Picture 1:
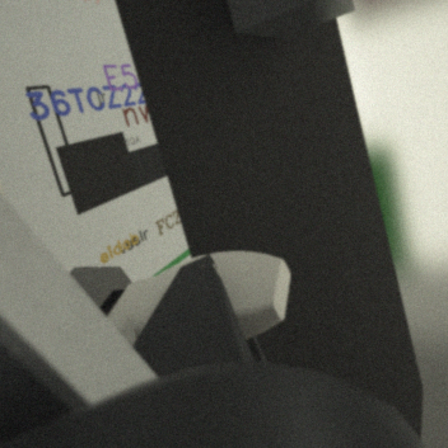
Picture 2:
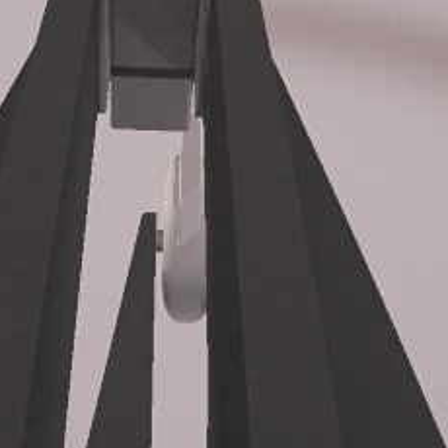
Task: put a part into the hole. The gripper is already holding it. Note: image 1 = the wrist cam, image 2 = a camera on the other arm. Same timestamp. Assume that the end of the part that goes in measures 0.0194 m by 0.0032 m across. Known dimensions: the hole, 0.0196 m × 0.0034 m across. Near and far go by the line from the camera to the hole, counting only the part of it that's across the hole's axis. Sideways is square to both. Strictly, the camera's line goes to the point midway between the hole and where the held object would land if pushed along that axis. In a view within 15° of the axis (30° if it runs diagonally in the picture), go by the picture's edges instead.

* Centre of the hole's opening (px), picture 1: (99, 316)
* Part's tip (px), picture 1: (119, 308)
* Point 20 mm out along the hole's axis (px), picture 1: (151, 321)
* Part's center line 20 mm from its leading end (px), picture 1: (184, 299)
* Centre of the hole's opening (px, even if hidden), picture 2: (152, 67)
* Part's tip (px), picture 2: (191, 150)
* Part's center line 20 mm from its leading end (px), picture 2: (188, 226)
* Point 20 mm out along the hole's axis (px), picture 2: (148, 170)
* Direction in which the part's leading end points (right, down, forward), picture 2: [-0.02, -0.68, -0.73]
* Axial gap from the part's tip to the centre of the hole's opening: 14.3 mm
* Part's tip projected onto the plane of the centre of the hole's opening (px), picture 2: (197, 74)
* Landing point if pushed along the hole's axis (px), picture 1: (83, 304)
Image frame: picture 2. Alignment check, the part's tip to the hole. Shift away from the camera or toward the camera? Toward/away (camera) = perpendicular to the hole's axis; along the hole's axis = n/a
Away
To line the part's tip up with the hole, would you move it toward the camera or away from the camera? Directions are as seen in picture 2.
Away
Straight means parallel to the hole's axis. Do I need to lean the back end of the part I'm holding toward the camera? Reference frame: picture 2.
Yes.
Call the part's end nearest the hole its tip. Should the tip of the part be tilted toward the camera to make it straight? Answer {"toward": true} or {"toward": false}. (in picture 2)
{"toward": false}
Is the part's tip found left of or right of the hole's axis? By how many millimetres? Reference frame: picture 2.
6.2 mm right
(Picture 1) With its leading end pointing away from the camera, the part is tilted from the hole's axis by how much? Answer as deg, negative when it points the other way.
-2
